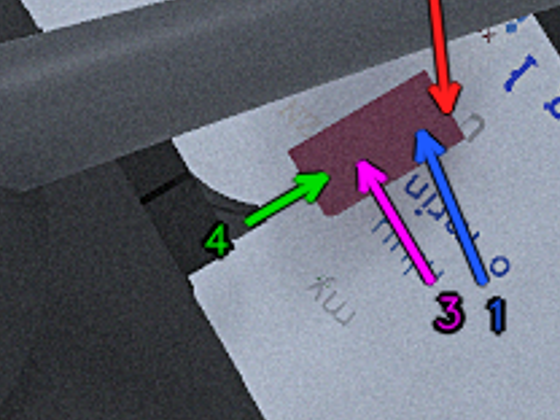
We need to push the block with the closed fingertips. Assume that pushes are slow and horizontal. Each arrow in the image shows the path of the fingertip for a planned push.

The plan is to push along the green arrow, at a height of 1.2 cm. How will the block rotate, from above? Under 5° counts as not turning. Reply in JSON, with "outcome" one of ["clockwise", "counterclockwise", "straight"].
{"outcome": "straight"}
